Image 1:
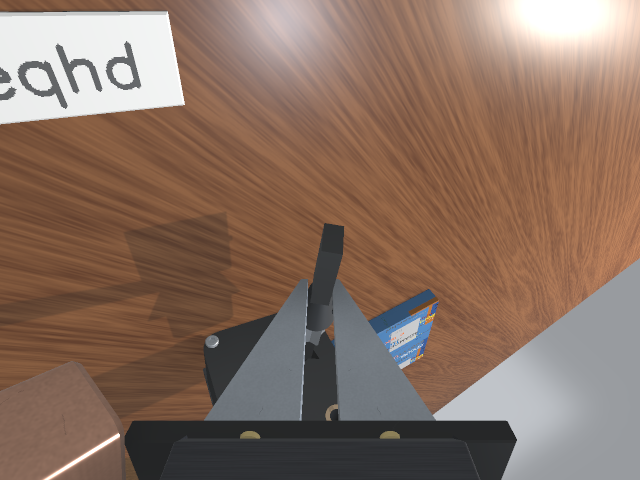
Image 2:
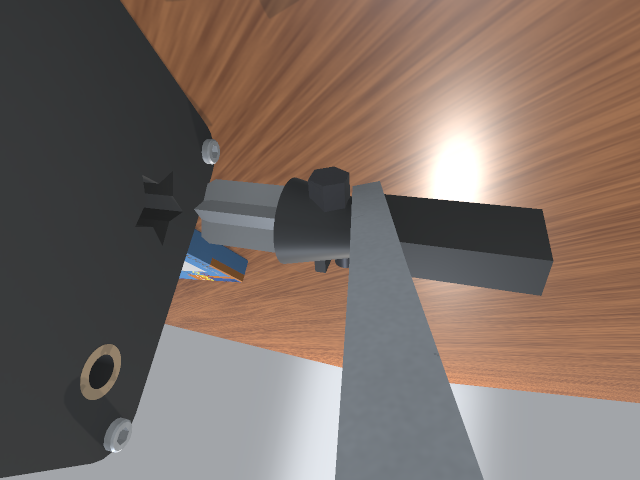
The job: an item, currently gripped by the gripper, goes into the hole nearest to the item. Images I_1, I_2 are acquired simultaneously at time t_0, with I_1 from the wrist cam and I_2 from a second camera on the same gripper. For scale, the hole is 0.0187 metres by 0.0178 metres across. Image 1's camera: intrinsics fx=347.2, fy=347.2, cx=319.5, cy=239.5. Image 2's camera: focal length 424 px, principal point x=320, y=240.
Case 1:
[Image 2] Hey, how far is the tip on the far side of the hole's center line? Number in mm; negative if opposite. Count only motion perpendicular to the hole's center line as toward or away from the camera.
3.0
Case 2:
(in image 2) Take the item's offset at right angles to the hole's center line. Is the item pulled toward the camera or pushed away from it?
pushed
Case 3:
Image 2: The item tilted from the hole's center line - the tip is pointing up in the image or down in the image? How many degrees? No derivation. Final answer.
Up, 1 degree
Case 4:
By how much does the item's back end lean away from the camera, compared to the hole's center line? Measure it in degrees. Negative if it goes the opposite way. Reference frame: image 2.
-1
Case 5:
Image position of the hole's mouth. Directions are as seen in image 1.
x=303, y=350
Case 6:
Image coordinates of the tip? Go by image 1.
x=309, y=335
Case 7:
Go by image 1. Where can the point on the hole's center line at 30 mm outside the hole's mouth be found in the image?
x=311, y=318
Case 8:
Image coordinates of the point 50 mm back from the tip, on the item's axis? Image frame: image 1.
x=324, y=275
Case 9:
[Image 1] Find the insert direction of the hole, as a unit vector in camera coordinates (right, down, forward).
[-0.15, 0.74, 0.66]
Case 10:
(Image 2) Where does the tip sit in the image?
x=209, y=210
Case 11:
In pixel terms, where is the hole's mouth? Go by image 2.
x=160, y=206
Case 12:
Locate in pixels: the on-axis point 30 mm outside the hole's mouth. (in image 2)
x=279, y=218
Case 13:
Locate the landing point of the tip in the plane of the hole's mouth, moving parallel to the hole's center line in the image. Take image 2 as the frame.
x=168, y=206
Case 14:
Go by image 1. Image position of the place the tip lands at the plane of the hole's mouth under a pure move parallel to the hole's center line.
x=307, y=346
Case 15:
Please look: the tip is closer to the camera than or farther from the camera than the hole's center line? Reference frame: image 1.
Farther
